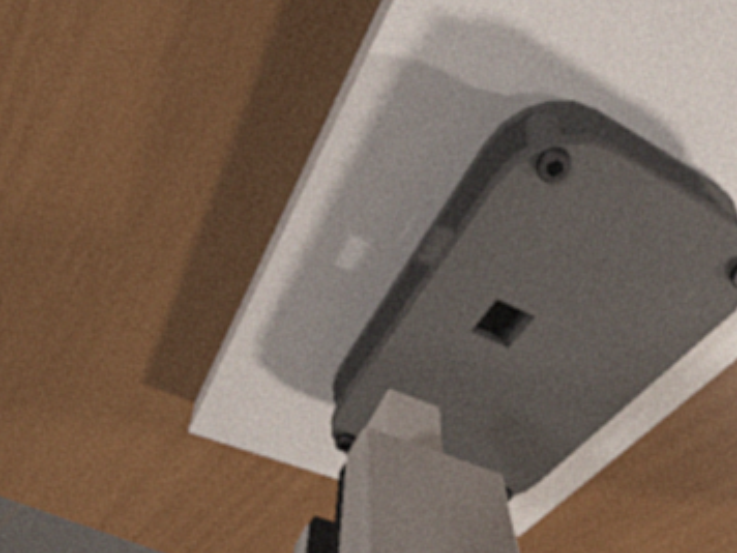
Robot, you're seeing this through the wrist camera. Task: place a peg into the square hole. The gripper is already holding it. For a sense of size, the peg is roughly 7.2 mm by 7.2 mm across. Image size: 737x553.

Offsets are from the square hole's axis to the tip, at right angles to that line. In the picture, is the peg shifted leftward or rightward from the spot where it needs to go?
It's shifted leftward.
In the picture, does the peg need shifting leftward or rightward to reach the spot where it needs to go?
It needs shifting rightward.
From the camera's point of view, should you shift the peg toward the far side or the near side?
The far side
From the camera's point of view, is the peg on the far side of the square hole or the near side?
The near side
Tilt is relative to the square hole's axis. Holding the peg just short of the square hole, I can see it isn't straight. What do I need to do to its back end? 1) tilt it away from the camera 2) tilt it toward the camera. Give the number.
1
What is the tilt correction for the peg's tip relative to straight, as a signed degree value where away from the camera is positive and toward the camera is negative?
-7°
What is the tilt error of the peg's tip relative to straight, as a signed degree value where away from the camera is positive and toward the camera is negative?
+7°
